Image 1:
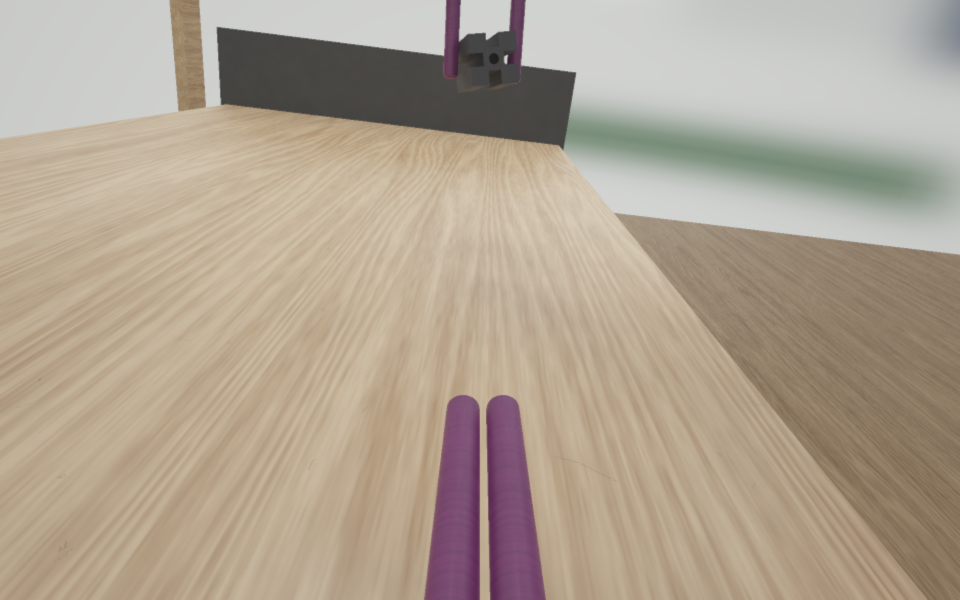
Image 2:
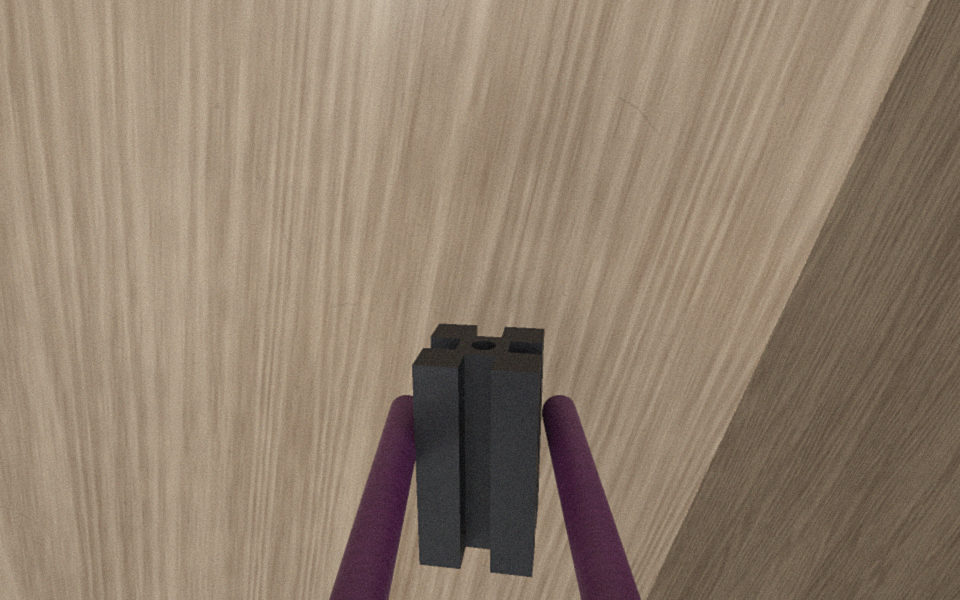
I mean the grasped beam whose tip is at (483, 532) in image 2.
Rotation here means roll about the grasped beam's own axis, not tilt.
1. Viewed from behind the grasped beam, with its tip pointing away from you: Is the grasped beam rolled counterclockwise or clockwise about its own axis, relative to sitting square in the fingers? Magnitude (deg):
Clockwise, 9°

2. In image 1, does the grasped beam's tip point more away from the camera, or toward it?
Toward

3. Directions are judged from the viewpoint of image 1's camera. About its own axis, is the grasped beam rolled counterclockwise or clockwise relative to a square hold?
Counterclockwise
